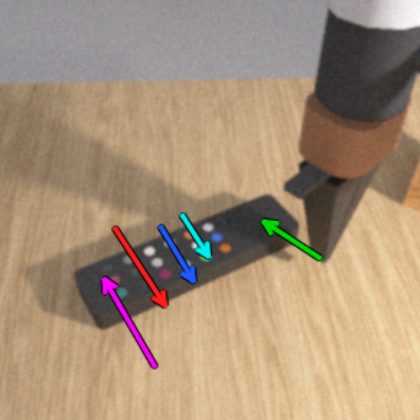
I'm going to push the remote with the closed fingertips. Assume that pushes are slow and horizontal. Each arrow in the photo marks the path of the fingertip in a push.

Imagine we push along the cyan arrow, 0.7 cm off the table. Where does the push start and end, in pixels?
From (182, 215) to (208, 256)

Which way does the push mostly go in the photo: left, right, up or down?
down

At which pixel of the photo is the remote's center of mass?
(192, 255)

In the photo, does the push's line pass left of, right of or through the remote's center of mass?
Right of it

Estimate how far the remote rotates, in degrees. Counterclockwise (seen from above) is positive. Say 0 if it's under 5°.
-19
